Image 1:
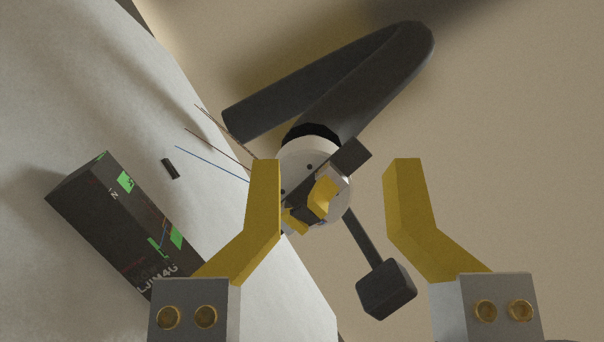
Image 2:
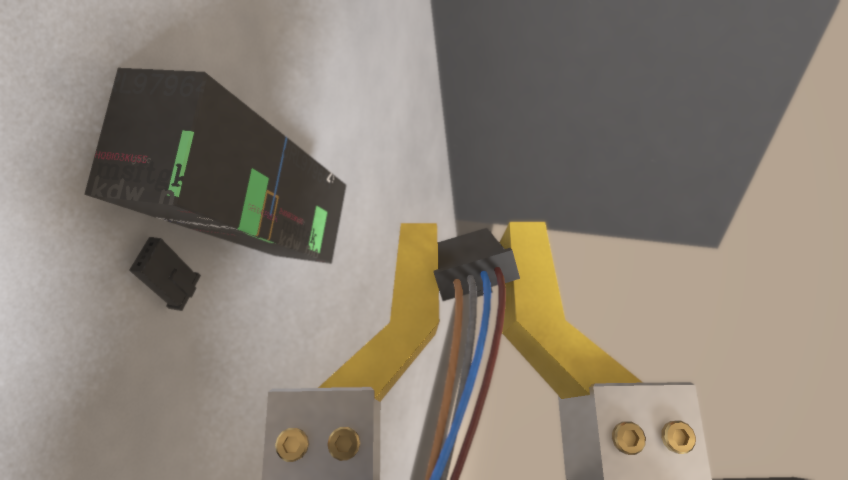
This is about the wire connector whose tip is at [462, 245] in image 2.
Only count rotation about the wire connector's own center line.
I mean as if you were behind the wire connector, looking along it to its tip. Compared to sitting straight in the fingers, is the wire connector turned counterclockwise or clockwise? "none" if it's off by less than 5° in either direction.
Counterclockwise
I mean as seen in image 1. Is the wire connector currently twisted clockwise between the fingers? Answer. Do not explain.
Yes
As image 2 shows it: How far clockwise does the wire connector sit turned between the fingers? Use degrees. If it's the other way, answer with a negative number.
-17
